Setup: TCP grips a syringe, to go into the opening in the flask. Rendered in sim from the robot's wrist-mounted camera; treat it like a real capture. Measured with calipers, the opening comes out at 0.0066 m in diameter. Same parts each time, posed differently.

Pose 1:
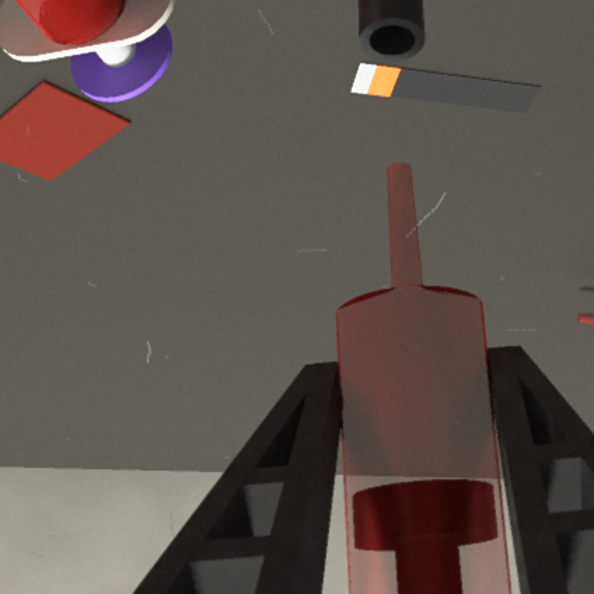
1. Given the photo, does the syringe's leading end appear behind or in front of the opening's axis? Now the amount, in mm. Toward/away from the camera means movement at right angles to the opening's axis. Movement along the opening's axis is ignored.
2 mm behind

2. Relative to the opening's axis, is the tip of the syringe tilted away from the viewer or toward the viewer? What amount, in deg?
3° toward

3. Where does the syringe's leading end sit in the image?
[398, 168]

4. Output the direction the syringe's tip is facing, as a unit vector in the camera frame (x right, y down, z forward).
[-0.07, -0.94, 0.32]

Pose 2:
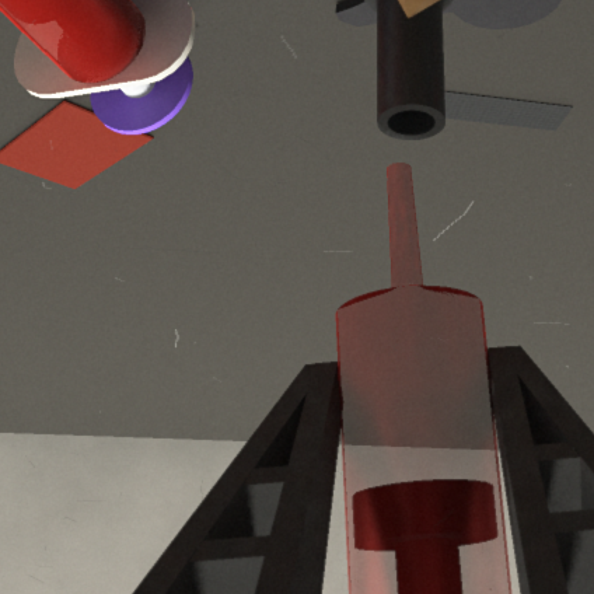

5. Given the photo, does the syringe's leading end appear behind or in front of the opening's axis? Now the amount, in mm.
2 mm behind

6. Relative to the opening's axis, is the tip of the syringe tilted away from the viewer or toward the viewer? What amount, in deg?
0°

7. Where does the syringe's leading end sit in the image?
[398, 168]

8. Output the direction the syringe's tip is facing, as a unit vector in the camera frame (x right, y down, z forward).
[-0.07, -0.94, 0.32]

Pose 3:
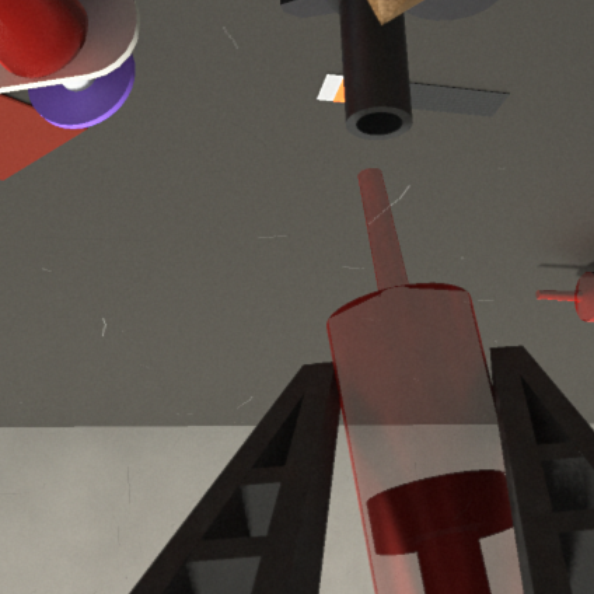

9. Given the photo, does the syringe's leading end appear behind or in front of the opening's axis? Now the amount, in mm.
0 mm

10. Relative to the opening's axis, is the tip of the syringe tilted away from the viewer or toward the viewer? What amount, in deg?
4° away

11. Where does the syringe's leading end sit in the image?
[369, 174]

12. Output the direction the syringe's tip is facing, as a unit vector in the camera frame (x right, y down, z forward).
[-0.20, -0.92, 0.34]

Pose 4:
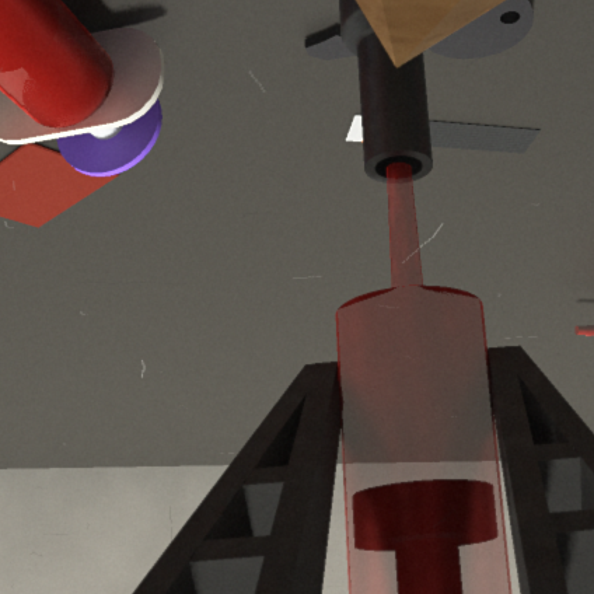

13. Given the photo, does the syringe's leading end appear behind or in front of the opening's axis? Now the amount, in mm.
0 mm

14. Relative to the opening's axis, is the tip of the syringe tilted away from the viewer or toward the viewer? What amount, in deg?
0°

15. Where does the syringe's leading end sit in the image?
[398, 168]

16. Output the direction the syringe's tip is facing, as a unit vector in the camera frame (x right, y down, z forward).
[-0.07, -0.94, 0.32]

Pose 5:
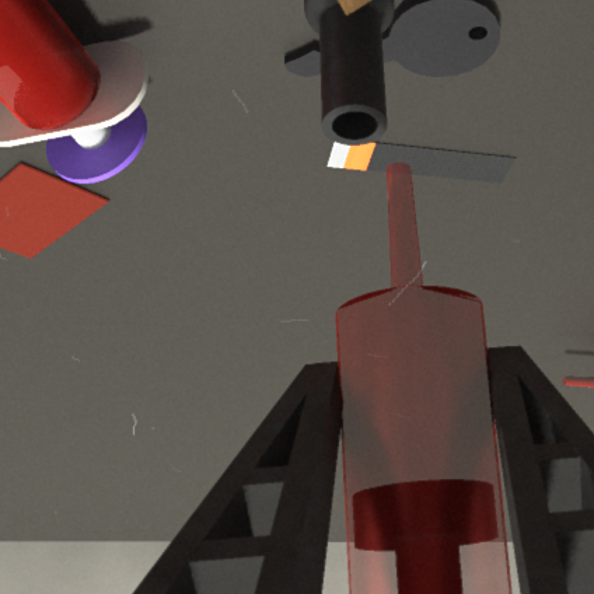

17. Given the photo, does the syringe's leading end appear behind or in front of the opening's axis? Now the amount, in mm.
3 mm in front

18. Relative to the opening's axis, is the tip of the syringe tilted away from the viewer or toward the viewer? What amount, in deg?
7° toward

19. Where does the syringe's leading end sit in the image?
[398, 168]

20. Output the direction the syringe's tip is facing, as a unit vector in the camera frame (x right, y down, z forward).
[-0.07, -0.94, 0.32]

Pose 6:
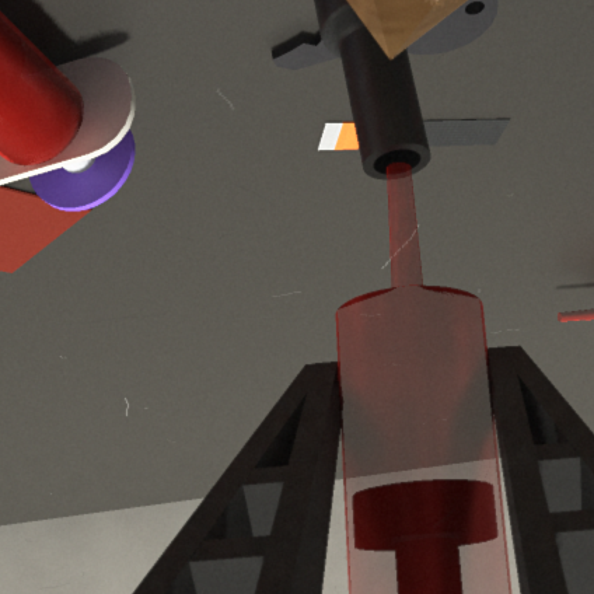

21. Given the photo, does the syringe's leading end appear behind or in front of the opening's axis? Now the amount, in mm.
1 mm behind

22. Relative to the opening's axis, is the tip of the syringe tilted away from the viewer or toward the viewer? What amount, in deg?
0°

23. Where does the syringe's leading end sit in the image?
[398, 168]

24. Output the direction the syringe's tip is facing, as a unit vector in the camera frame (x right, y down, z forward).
[-0.07, -0.94, 0.32]

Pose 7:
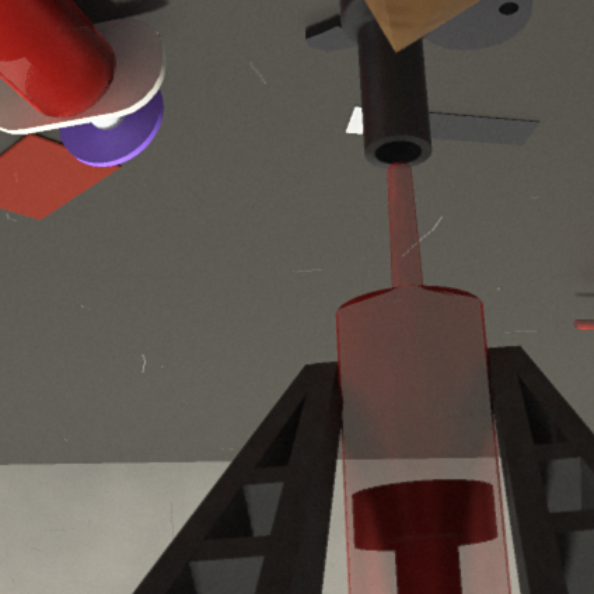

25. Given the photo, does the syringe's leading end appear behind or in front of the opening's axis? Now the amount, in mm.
1 mm in front

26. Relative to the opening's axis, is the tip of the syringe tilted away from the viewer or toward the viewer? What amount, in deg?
0°

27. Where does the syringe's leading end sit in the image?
[399, 168]

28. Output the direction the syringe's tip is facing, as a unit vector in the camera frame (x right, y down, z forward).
[-0.07, -0.94, 0.32]

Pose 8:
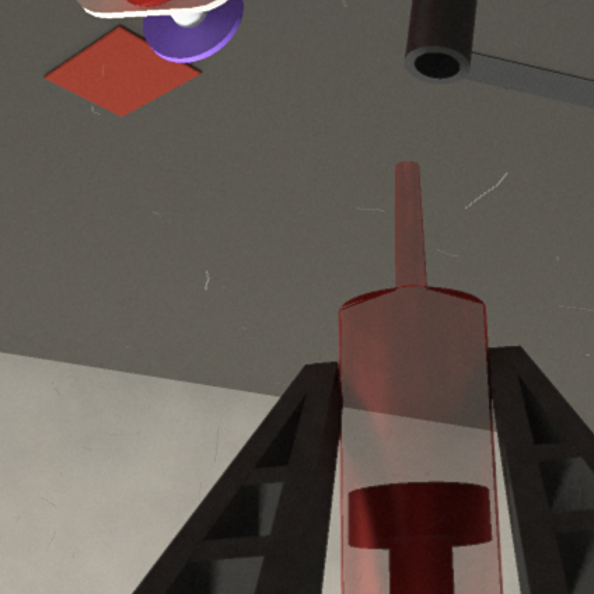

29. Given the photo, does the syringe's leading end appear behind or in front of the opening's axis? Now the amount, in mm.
0 mm

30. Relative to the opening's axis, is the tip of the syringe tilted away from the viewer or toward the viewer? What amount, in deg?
1° away

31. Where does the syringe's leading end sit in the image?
[407, 166]

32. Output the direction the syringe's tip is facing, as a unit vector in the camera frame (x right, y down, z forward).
[-0.03, -0.95, 0.31]
